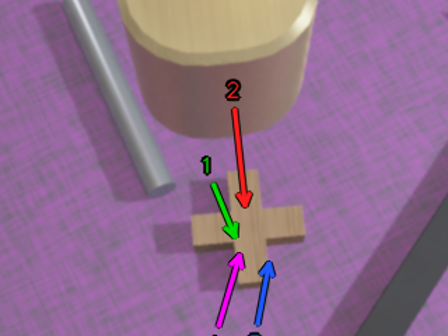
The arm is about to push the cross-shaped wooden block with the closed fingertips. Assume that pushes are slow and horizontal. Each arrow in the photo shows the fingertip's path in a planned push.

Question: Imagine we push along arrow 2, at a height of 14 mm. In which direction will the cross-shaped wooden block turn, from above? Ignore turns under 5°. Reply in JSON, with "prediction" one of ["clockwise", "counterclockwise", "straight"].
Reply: {"prediction": "straight"}

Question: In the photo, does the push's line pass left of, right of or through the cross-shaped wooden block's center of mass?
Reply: Through it

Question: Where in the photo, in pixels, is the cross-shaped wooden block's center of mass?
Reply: (247, 229)

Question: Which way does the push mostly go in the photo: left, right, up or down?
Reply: down
